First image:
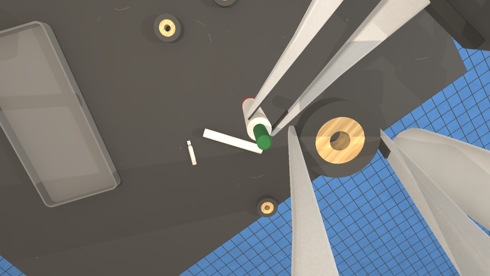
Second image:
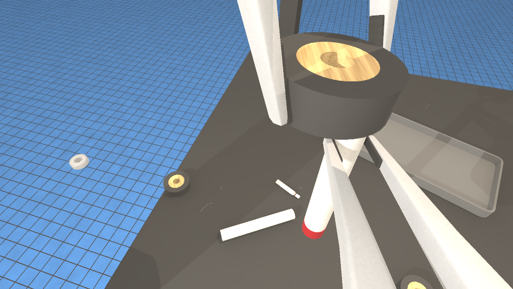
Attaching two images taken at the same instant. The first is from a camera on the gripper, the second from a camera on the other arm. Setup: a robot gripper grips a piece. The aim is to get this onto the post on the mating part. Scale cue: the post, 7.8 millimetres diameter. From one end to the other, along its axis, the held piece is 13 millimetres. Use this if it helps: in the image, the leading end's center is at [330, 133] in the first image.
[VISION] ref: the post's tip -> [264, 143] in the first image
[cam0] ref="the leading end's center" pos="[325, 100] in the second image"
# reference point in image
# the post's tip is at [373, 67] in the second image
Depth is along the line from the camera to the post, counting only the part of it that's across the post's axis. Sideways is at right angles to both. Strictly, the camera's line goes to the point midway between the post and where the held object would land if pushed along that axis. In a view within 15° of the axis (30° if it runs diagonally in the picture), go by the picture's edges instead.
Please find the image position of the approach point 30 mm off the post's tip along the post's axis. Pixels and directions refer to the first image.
[274, 167]
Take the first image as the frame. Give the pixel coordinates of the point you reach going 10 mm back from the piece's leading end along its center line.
[337, 139]
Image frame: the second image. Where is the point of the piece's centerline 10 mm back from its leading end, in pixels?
[334, 68]
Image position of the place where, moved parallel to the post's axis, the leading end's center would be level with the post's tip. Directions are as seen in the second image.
[323, 107]
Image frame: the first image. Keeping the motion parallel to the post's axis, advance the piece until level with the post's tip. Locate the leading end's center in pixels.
[328, 132]
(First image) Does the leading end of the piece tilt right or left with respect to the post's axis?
Right
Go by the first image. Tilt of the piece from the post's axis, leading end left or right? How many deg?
Right, 2.6°
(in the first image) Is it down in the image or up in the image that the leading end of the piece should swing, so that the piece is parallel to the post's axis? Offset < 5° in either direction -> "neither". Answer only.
neither
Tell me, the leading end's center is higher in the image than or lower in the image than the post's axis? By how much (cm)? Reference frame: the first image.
Higher, 0.55 cm
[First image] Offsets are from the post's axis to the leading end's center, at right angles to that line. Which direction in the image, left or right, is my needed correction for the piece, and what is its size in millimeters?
Left, 31.7 mm
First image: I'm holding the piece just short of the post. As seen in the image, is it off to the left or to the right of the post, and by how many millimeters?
To the right, 31.7 mm
